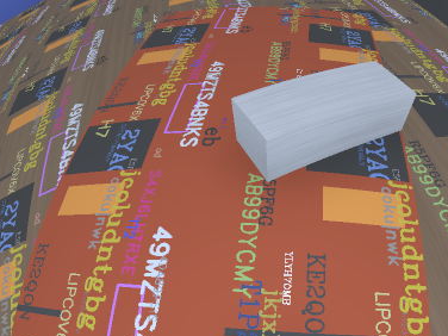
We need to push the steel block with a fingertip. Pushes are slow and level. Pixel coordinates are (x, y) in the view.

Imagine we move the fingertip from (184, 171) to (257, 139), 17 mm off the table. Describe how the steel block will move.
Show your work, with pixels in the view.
In the view, it goes mostly right.
The center of mass is at (327, 112).
The push's line passes through the center of mass.
Pushing right, through the center of mass, slides it with almost no turn.
Answer: It slides along with almost no turn.
